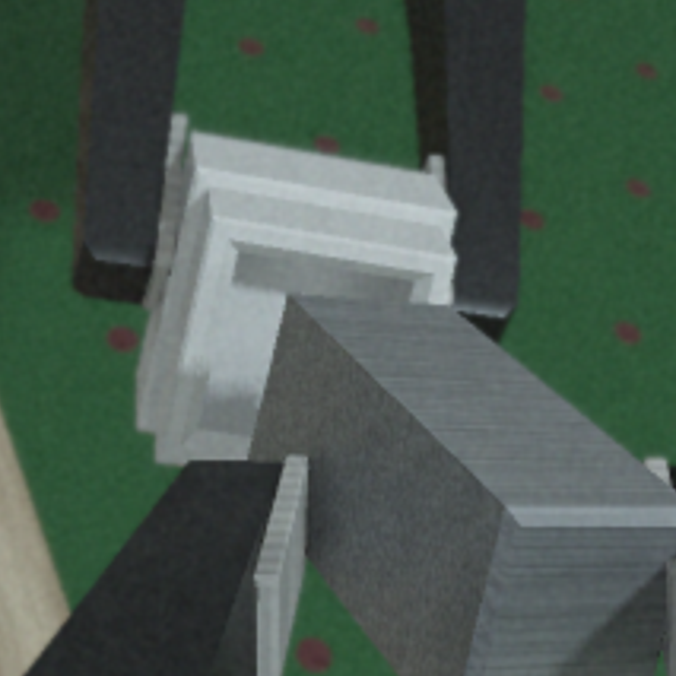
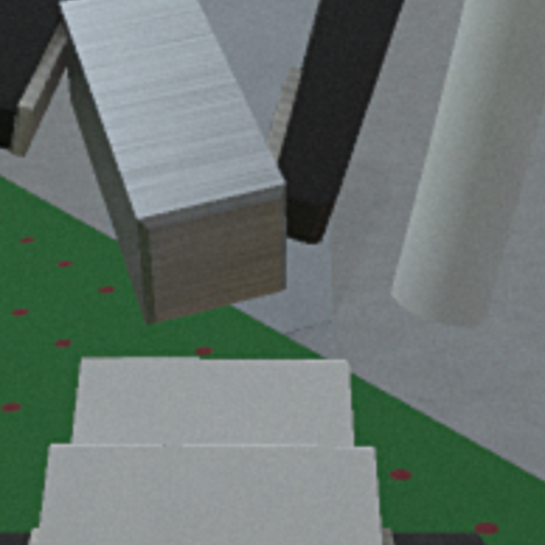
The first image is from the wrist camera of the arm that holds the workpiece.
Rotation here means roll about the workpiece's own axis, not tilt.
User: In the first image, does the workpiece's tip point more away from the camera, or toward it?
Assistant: away
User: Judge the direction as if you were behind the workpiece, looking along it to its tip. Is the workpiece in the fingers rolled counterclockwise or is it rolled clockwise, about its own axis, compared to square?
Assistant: clockwise
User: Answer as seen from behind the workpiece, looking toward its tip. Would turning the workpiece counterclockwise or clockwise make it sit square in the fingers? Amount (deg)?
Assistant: counterclockwise, 15 degrees
